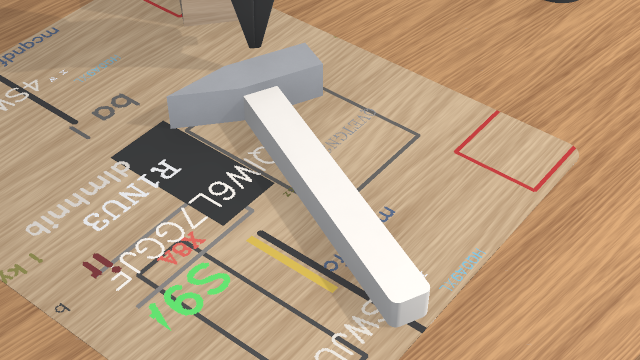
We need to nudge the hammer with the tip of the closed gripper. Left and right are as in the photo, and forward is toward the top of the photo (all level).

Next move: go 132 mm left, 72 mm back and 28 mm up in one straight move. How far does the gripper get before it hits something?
All the way
